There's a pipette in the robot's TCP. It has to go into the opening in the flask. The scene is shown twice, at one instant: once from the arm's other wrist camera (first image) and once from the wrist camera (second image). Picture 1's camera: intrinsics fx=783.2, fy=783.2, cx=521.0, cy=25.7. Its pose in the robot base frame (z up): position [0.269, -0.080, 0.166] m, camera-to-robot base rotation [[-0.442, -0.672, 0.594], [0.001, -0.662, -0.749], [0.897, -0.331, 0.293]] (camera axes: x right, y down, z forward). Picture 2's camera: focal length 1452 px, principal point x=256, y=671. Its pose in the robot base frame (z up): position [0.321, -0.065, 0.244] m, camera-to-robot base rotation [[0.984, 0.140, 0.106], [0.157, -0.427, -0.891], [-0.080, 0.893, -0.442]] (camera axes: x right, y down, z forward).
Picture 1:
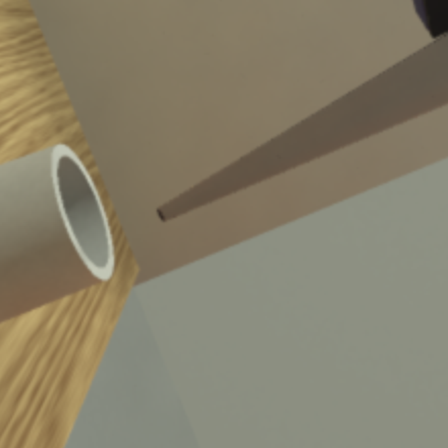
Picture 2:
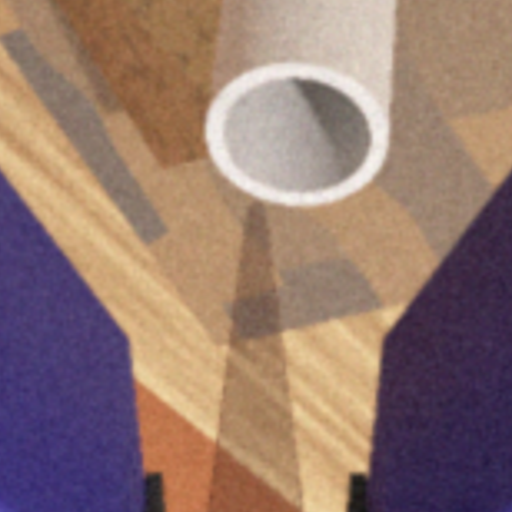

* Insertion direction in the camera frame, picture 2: [0.08, -0.89, 0.44]
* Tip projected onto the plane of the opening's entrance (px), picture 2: x=262, y=150
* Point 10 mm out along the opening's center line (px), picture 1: x=171, y=178
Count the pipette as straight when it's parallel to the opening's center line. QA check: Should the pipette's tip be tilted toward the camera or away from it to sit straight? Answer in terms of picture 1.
The tip should be tilted 2° toward the camera.
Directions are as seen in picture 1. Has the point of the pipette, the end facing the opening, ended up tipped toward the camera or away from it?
Away from it
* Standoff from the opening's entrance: 7.5 mm
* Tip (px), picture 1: x=160, y=215
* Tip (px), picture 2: x=256, y=210
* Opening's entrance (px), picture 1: x=84, y=211
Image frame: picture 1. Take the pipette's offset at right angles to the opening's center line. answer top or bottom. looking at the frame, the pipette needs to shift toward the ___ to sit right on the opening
top
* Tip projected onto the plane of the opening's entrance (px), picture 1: x=95, y=240
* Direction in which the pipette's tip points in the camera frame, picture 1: [-0.86, 0.43, -0.26]
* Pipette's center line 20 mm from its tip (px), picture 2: x=256, y=374
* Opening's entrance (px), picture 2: x=296, y=138
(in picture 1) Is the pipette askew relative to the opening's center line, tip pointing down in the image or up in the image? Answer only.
Down
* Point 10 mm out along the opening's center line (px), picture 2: x=289, y=219
